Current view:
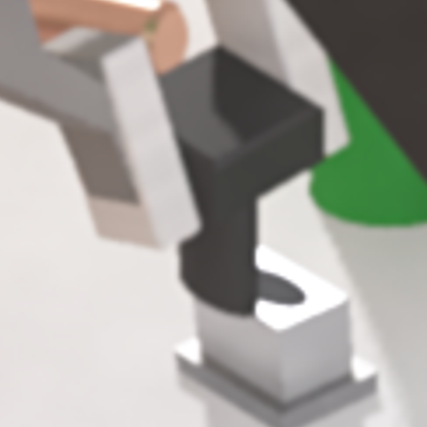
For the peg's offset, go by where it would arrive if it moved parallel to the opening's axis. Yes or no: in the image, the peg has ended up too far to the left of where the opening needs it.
Yes

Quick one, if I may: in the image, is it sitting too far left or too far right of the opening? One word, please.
left

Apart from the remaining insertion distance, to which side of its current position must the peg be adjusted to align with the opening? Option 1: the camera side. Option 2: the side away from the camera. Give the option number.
2

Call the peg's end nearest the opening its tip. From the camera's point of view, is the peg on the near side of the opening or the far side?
The near side.

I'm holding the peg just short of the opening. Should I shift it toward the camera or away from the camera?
I should shift it away from the camera.

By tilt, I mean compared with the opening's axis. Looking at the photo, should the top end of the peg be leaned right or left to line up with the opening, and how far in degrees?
Left, 4°

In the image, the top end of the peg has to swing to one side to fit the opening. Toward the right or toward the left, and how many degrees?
Toward the left, 4°

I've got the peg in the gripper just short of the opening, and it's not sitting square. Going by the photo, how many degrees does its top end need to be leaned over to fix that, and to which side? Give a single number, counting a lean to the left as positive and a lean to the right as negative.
4°

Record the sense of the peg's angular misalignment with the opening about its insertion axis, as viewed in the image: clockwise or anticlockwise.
anticlockwise

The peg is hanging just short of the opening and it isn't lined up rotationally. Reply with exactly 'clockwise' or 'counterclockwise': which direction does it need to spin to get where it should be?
clockwise

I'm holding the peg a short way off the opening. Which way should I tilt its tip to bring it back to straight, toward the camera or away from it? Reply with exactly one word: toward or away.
toward

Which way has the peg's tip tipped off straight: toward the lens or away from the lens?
Away from the lens, by 10°.

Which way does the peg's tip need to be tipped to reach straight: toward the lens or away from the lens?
Toward the lens, by 10°.
